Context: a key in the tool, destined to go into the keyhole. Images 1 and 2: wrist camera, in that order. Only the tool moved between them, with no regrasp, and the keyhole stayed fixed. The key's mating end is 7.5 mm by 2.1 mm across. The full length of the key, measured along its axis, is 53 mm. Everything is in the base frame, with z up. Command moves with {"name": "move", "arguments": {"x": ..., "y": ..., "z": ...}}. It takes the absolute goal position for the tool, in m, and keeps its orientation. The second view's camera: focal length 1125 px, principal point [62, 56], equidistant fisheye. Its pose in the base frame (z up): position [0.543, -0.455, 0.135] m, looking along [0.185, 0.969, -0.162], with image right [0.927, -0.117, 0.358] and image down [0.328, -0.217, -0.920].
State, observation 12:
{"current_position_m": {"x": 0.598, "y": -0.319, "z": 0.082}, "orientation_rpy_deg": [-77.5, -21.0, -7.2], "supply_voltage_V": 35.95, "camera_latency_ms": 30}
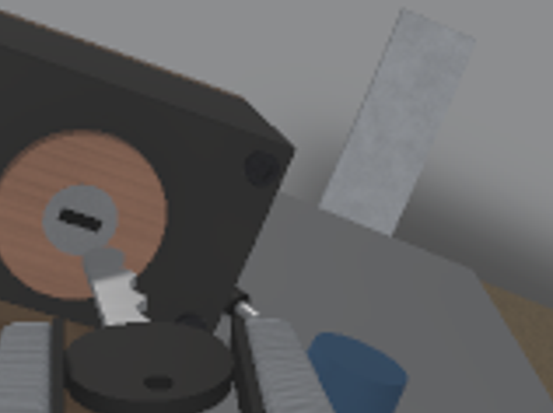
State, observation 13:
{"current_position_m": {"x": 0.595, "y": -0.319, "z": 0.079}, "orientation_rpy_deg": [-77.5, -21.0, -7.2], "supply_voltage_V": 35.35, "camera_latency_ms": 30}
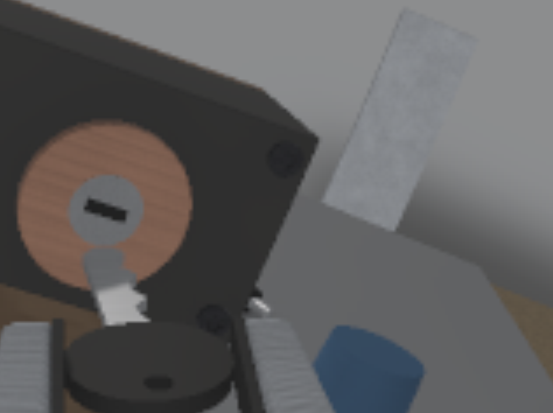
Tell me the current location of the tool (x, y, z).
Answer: {"x": 0.595, "y": -0.319, "z": 0.079}
